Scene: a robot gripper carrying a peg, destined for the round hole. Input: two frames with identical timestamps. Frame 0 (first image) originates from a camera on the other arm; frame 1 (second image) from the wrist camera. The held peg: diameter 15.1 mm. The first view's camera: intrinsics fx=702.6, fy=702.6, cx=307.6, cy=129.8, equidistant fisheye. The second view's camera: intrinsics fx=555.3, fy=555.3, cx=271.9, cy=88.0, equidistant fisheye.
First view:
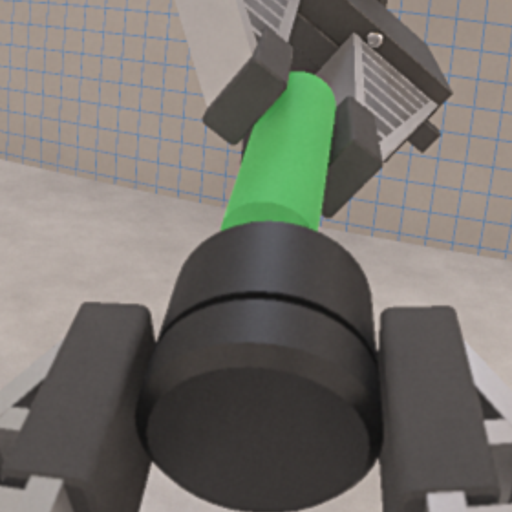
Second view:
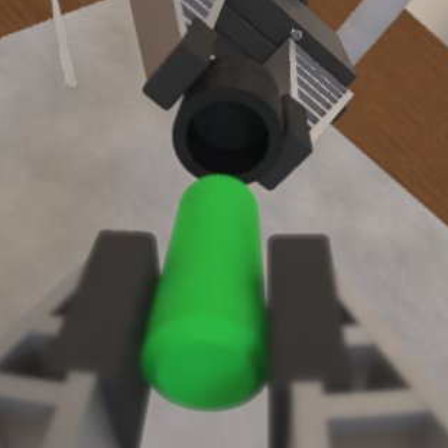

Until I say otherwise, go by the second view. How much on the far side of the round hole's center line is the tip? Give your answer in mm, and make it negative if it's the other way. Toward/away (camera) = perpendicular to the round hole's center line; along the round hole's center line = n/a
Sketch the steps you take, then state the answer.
The second view: tip at (218, 208), round hole at (227, 139)
The first view: tip at (265, 249), round hole at (272, 307)
Let g be the gap along the axis, d the offset away from the second view's camera, and s the offset to the right in the second view
s ≈ 0.0 mm
In the second view it looks 13.3 mm out along the axis: 0.45 g + 0.89 d = 13.3
In the first view it looks 8.7 mm out along the axis: 0.59 g - 0.72 d + 0.35 s = 8.7
Solving: g = 20.4 mm, d = 4.6 mm
So: 4.6
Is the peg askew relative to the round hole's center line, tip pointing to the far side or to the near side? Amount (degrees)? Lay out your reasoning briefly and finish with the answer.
If it were straight, the peg would be seen about 34° from end-on
It's seen about 24° from end-on
Its rear end leans 34 - 24 = 10° to the near side, so its tip points to the far side
So: 10° to the far side
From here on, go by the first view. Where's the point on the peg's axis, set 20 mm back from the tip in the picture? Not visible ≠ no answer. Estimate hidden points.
(282, 176)
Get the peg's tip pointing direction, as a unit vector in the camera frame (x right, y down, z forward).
[-0.10, 0.50, -0.86]
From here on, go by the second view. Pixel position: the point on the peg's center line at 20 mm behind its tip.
(214, 258)
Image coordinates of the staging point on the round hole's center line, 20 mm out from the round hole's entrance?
(221, 186)
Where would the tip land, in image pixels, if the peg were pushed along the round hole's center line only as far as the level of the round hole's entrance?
(225, 158)
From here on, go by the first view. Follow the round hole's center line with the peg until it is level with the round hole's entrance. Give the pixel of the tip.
(253, 331)
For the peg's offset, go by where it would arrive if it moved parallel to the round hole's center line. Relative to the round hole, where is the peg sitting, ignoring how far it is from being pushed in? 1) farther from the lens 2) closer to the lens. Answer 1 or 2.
1
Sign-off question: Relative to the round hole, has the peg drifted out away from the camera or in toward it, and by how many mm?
Out away from the camera, 4.2 mm
